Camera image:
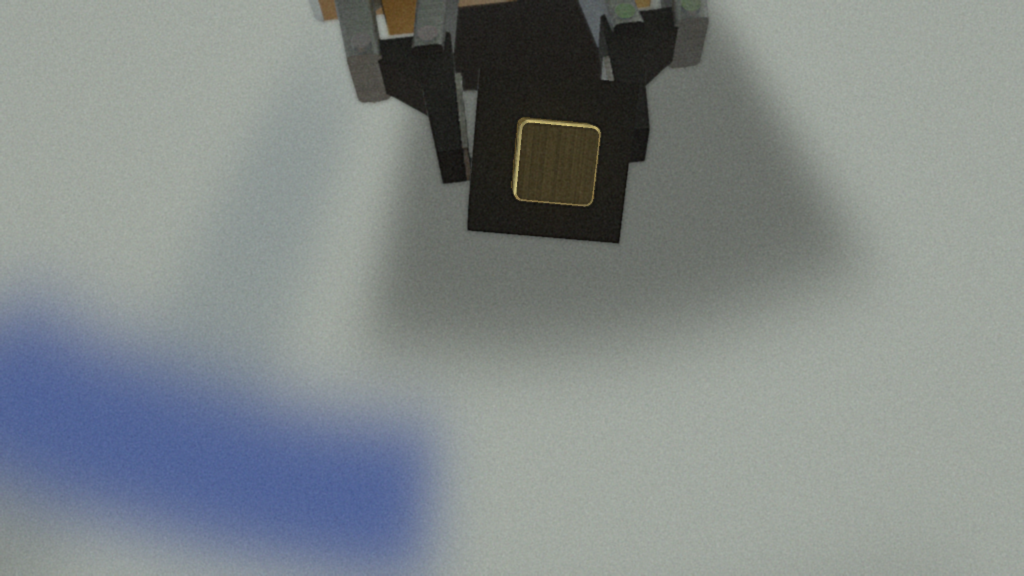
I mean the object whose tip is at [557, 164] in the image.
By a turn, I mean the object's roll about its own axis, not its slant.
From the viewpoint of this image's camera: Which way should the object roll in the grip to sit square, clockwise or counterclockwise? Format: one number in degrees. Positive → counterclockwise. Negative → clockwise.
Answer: 12
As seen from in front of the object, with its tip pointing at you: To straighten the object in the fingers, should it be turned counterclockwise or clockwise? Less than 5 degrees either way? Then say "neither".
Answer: Counterclockwise
